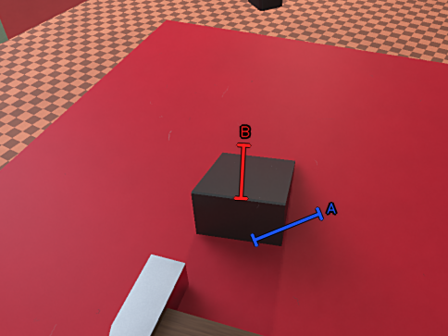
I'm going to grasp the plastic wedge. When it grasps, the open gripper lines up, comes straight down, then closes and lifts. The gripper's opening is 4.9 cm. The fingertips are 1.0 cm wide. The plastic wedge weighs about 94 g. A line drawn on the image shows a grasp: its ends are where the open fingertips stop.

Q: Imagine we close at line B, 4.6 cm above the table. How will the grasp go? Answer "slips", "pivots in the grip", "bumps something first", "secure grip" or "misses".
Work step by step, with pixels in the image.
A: Open fingertips: [241, 198] and [243, 145]
Way in: clear.
Between the pads: nothing. They close 0.6 cm short of it.
Answer: misses
